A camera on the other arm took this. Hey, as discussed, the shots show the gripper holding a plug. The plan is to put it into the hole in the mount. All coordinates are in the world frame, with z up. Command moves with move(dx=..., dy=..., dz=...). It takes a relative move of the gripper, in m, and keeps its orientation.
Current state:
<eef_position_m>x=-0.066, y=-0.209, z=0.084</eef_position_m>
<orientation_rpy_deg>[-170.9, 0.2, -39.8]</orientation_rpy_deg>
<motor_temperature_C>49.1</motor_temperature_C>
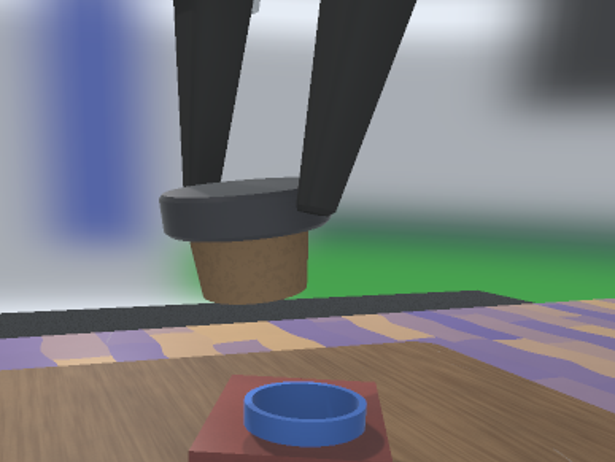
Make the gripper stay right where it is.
move(dx=0.000, dy=0.000, dz=0.000)
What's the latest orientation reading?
[-170.9, 0.2, -39.8]
